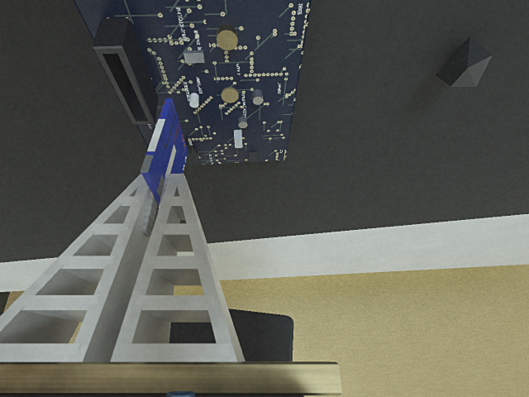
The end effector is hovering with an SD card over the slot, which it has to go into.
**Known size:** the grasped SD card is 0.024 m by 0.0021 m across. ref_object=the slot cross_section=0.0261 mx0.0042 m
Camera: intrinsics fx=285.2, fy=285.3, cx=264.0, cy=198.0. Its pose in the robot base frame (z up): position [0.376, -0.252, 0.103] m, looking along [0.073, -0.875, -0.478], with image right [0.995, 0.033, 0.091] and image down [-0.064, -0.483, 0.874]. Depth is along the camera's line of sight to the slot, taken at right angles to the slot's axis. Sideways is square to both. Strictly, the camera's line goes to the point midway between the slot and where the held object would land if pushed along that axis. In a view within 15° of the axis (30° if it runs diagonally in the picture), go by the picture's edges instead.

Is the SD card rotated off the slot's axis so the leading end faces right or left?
right

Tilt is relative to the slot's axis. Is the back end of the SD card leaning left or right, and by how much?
Left, 8°

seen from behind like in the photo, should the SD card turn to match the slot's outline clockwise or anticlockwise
clockwise

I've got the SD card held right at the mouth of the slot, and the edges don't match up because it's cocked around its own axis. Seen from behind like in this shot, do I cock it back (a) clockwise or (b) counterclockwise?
a

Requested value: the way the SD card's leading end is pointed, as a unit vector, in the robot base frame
[0.10, -0.13, -0.99]

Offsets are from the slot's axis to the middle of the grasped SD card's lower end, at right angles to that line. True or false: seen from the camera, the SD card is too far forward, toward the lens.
False

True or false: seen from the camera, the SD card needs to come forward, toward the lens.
True

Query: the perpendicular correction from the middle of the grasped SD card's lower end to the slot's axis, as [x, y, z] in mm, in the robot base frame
[-12.6, 13.9, 0.0]

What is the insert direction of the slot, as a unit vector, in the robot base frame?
[0.00, 0.00, -1.00]

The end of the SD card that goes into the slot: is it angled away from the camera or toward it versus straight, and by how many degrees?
Away from the camera, 5°

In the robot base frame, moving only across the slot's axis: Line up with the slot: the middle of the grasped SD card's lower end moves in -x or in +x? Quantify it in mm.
12.6 mm -x

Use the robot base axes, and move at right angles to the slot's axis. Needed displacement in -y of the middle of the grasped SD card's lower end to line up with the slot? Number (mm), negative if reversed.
-13.9

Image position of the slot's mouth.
[128, 91]

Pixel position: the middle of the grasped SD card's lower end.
[178, 127]

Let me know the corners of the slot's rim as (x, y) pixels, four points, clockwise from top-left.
[102, 53], [117, 53], [148, 120], [136, 121]

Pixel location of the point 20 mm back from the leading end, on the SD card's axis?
[166, 168]

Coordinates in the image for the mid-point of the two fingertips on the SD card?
[164, 177]

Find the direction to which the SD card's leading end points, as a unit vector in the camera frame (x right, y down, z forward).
[0.01, -0.81, 0.59]

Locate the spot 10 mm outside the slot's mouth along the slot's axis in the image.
[123, 114]

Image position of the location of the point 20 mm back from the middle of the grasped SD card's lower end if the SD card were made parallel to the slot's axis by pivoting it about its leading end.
[174, 173]

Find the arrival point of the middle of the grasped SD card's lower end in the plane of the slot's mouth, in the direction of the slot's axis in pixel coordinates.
[178, 121]
